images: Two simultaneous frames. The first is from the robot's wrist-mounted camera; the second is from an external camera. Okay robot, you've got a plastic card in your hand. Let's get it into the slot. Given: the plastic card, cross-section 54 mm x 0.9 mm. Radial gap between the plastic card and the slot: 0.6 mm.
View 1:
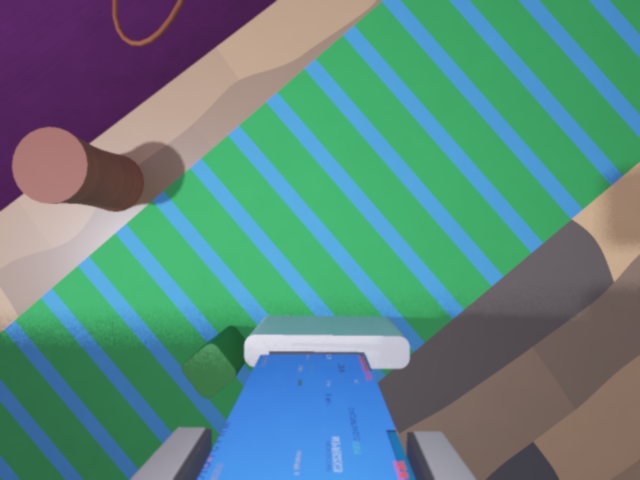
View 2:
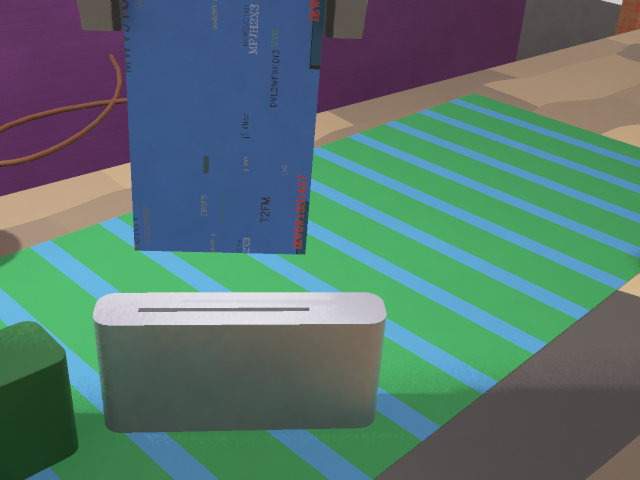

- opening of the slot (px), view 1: (316, 353)
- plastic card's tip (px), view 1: (313, 355)
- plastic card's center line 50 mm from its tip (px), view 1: (310, 410)
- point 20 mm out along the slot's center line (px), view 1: (315, 367)
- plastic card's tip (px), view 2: (221, 252)
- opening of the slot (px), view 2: (224, 309)
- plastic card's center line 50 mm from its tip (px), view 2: (223, 103)
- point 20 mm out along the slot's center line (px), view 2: (224, 256)
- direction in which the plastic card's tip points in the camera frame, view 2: [-0.08, 0.86, 0.51]
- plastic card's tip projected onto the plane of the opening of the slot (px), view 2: (221, 299)
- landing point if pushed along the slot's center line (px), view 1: (314, 343)

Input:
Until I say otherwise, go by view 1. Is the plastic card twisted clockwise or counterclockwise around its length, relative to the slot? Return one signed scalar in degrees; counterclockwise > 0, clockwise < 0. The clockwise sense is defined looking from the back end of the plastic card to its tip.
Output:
0

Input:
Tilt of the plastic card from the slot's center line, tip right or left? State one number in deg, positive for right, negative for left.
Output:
-1

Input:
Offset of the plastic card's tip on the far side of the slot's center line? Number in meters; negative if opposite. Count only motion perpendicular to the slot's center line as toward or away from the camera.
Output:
-0.006

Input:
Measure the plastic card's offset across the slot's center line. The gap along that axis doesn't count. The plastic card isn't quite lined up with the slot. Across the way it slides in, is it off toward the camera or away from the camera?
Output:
toward

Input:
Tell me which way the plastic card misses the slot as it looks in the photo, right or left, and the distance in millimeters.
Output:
Left, 2 millimeters

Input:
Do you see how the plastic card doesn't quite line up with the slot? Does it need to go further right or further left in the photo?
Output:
It needs to go further right.
